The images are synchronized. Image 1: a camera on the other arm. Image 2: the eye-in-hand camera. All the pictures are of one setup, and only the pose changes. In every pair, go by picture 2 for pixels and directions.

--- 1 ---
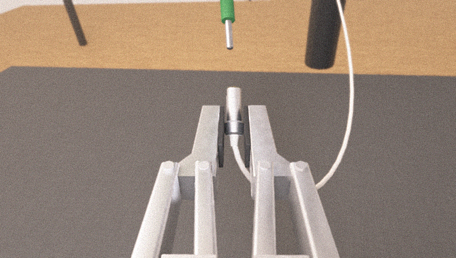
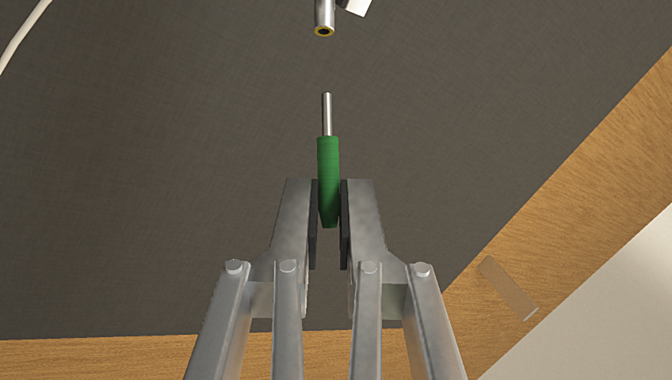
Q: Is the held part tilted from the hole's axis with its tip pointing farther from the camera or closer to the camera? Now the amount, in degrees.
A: 3 degrees closer
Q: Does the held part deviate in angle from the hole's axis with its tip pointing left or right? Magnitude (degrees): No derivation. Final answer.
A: 2 degrees left
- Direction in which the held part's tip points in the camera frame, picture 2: [-0.03, -1.00, 0.08]

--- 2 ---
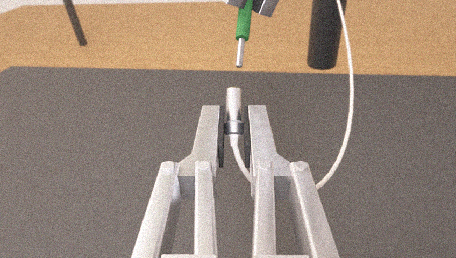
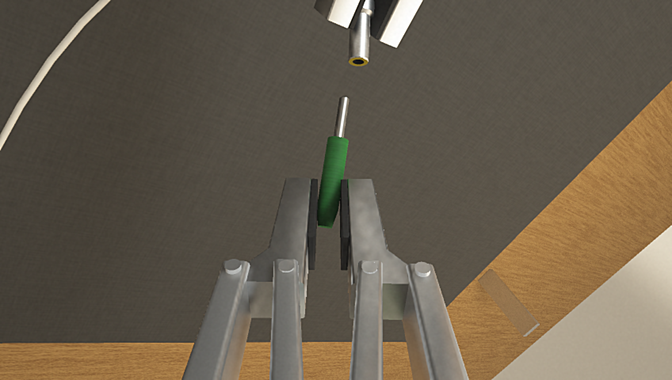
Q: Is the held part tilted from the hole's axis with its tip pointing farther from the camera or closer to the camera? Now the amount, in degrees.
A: 3 degrees farther
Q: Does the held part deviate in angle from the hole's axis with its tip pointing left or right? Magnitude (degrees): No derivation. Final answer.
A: 6 degrees right
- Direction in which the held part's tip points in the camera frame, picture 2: [0.15, -0.97, 0.20]

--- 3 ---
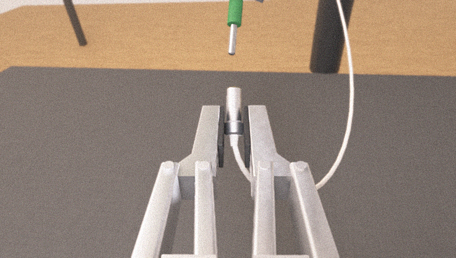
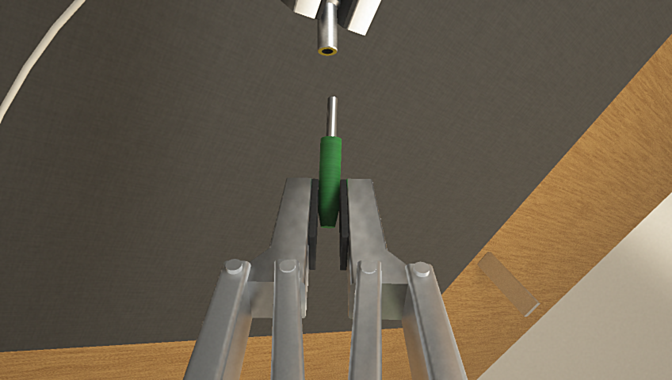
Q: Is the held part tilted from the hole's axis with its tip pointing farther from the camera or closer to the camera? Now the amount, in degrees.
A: 5 degrees farther
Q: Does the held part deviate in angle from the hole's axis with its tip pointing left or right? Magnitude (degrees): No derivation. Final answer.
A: 3 degrees right
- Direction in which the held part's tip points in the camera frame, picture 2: [0.03, -0.98, 0.22]

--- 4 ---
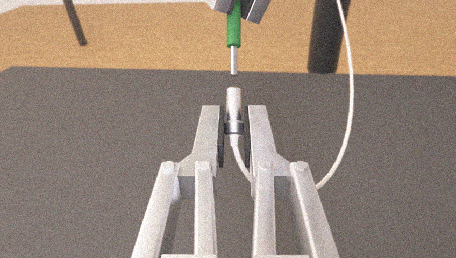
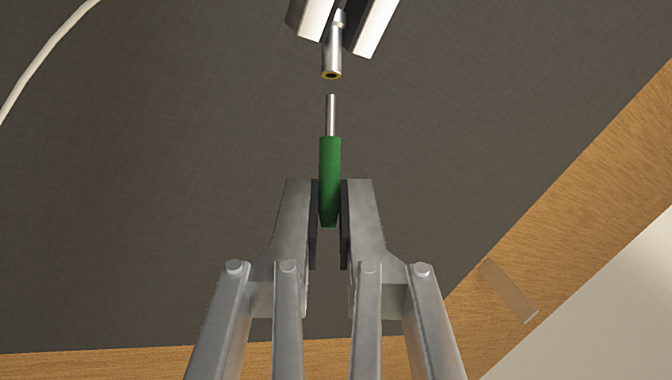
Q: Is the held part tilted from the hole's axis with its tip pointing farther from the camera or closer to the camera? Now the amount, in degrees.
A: 0 degrees
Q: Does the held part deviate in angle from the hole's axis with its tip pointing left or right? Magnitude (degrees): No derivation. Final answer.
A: 0 degrees
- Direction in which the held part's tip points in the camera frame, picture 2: [0.02, -0.99, 0.13]
